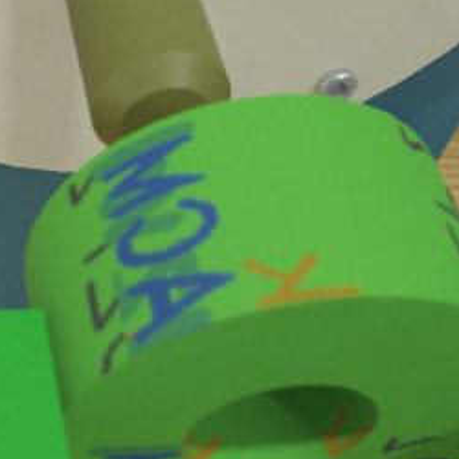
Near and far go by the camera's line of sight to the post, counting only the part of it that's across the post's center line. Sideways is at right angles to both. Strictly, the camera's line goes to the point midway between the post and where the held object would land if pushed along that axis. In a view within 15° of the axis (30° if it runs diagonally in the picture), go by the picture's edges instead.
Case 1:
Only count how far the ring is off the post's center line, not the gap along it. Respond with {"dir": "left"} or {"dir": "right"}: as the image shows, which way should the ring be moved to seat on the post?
{"dir": "left"}
